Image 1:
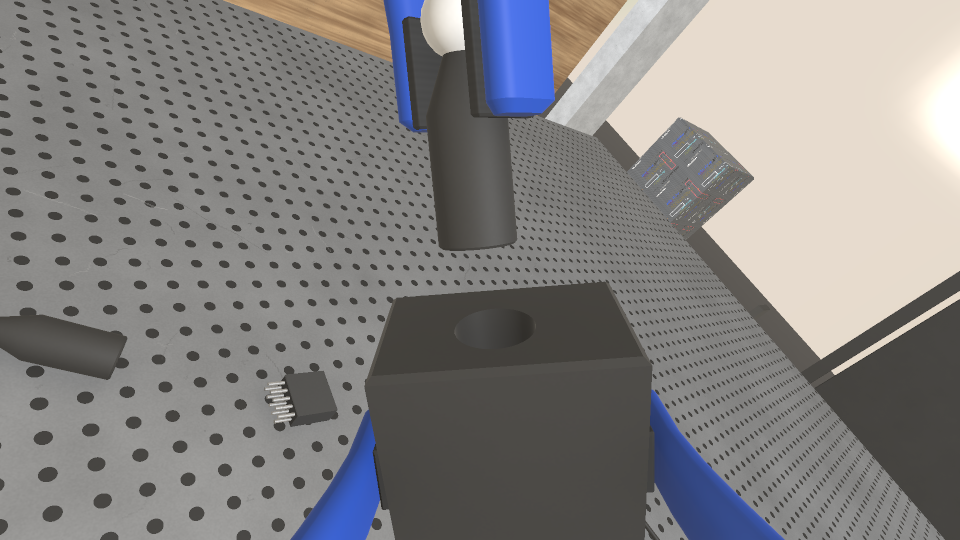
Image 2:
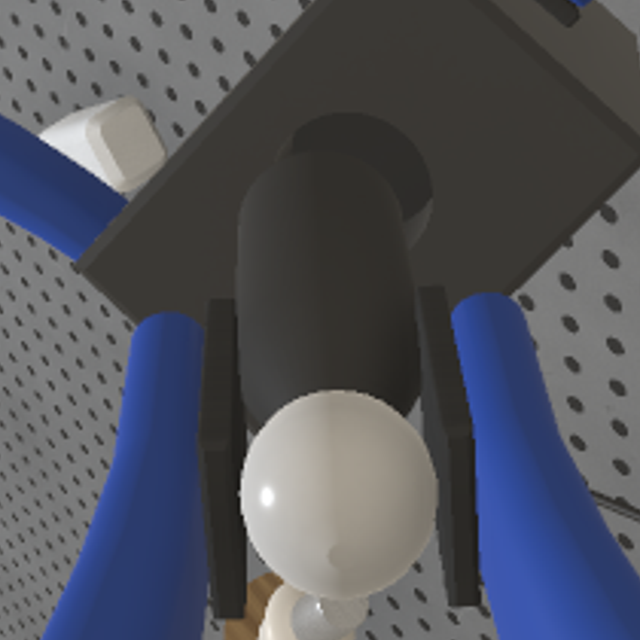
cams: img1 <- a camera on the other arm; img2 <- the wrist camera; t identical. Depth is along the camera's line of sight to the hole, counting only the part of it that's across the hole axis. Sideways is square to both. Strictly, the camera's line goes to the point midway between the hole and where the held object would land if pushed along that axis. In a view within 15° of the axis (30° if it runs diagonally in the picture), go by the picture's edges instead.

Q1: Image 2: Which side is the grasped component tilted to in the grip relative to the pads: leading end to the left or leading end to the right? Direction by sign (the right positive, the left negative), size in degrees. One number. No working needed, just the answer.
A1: 0
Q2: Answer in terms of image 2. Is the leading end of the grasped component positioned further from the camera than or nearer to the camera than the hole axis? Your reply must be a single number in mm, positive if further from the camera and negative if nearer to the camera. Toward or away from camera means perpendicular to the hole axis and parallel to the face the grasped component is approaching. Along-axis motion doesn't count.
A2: -2.3
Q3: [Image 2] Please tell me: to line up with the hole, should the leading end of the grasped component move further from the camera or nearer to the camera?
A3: Further
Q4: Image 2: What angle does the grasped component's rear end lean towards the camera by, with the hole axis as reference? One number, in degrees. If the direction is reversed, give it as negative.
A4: -4
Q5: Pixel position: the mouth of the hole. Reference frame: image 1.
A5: (495, 327)
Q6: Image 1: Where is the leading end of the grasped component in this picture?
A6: (478, 245)
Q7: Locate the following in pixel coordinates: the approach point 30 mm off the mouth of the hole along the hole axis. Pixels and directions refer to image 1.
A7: (482, 184)
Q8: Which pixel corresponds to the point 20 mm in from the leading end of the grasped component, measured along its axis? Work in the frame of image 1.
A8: (468, 137)
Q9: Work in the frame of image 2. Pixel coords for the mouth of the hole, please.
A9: (350, 192)
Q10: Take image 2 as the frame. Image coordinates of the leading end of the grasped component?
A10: (320, 223)
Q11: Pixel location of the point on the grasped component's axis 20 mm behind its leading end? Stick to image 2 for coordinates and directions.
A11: (328, 338)
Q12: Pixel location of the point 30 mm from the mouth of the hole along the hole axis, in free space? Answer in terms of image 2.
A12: (303, 293)
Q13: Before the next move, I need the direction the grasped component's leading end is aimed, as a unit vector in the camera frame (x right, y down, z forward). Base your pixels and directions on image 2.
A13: [0.01, -0.29, 0.96]
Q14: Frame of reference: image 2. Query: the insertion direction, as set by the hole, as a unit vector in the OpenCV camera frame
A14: [0.19, -0.13, 0.97]
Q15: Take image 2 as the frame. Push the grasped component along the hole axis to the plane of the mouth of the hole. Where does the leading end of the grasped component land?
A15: (348, 167)
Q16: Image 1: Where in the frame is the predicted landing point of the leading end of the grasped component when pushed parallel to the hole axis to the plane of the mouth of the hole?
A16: (486, 332)
